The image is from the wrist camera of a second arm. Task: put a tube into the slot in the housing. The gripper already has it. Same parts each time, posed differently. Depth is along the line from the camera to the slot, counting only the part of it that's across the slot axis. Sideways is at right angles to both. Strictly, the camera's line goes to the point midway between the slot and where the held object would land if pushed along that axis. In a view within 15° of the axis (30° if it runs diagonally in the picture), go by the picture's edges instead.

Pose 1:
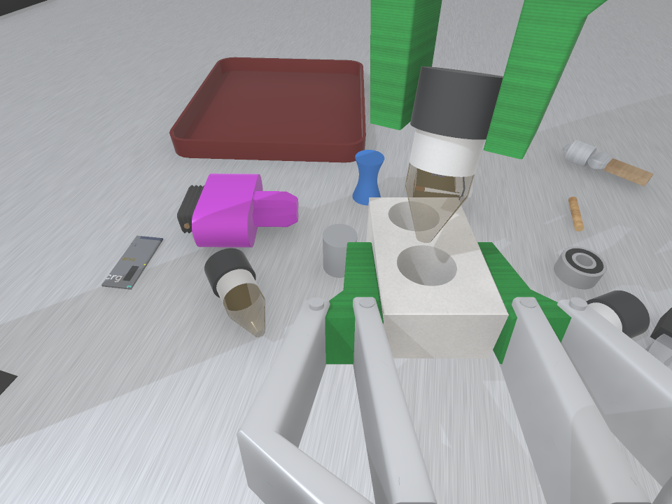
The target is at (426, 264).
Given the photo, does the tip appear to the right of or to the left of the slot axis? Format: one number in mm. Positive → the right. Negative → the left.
-2.5
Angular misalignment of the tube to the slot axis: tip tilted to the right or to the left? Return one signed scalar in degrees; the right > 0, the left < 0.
-2
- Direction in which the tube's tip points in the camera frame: [-0.11, 0.87, 0.48]

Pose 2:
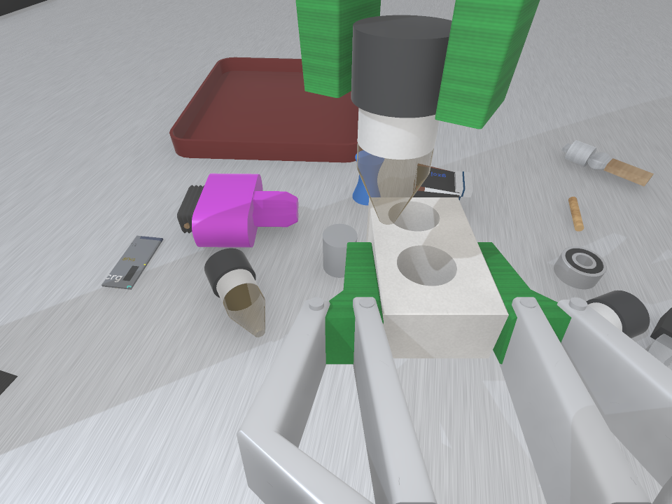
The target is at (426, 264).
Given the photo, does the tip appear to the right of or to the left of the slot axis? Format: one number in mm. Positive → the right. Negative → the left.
-14.4
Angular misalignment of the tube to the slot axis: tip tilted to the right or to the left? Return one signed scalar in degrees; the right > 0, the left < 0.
0
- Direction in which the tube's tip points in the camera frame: [0.00, 0.75, 0.66]

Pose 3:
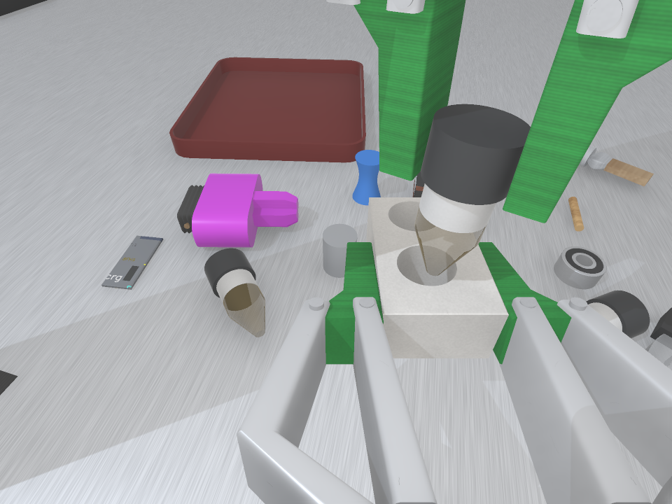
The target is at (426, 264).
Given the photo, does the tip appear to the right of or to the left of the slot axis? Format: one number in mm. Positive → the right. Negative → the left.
2.6
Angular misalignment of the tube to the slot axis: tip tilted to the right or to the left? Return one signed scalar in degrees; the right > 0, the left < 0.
-4
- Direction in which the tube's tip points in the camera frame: [-0.06, 0.72, 0.69]

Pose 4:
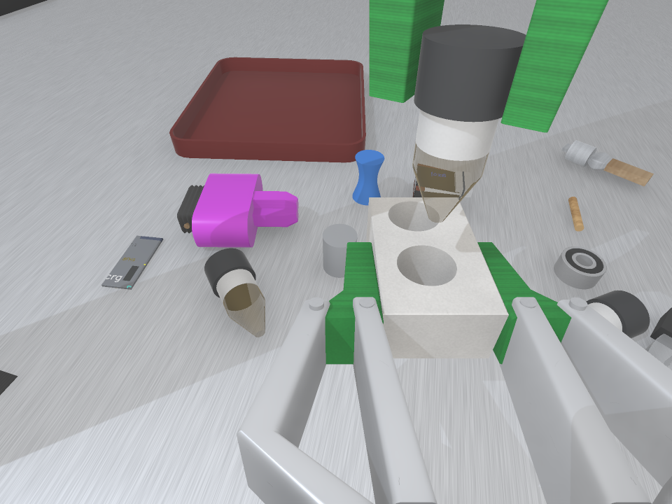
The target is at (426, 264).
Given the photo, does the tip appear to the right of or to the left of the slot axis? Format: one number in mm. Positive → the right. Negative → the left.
0.0
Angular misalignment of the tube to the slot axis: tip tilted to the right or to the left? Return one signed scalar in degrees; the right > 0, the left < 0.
0
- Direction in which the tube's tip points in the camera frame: [0.00, 0.75, 0.66]

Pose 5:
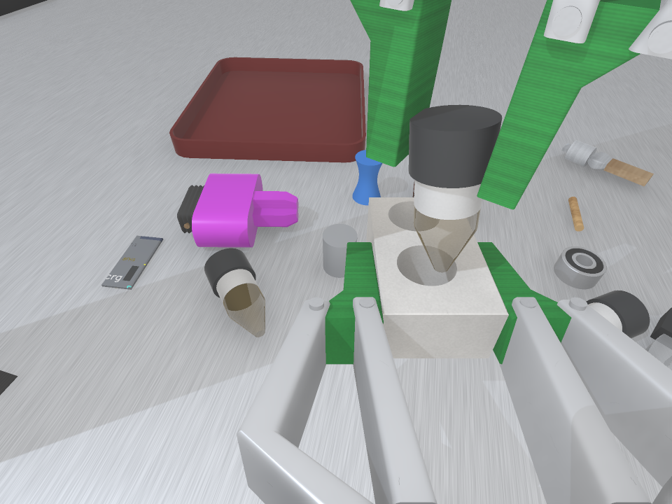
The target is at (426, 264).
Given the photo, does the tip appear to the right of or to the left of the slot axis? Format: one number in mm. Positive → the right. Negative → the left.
5.0
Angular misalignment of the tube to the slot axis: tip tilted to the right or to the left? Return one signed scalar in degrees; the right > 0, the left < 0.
7
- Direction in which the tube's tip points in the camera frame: [0.09, 0.82, 0.57]

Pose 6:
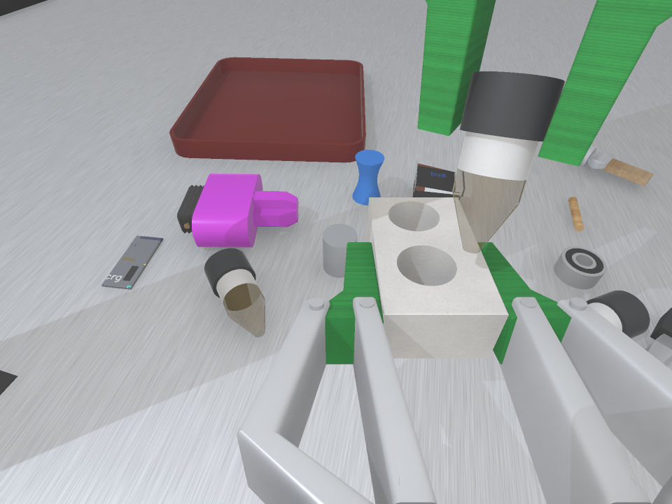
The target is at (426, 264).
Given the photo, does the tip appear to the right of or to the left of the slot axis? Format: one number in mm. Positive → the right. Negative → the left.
12.5
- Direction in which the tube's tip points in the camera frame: [-0.12, 0.92, 0.36]

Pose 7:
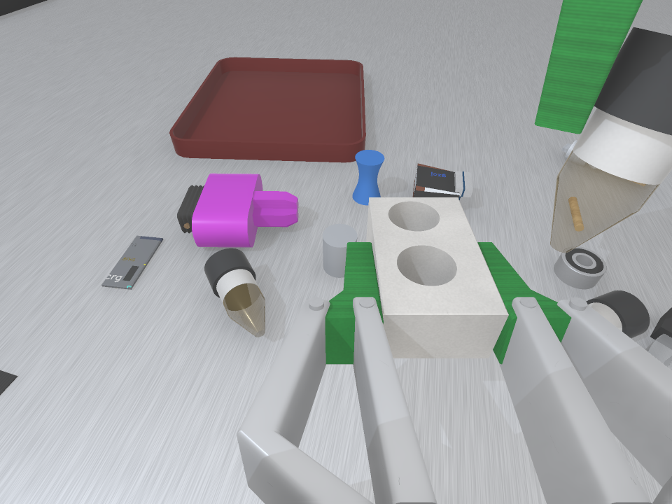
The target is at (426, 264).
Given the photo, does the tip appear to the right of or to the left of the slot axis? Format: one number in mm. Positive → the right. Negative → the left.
34.1
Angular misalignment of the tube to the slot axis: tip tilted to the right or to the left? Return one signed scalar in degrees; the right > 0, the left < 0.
-8
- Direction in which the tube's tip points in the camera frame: [-0.19, 0.78, 0.59]

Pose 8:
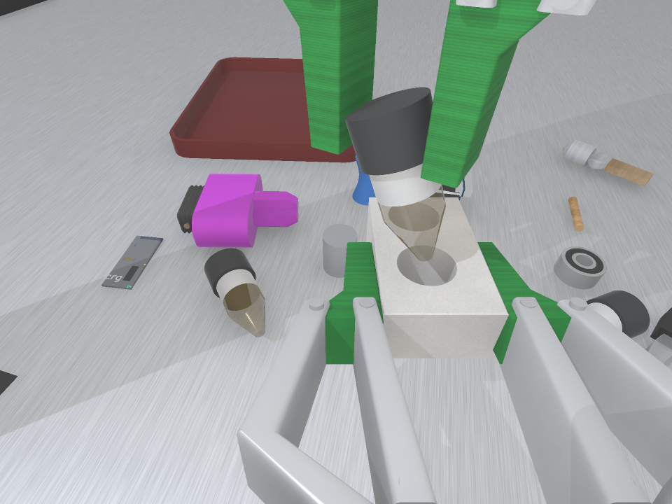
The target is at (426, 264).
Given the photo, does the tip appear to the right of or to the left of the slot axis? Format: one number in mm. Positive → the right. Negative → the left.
-0.9
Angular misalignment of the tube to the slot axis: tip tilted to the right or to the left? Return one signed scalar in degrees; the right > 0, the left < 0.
21
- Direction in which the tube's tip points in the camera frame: [0.32, 0.81, 0.49]
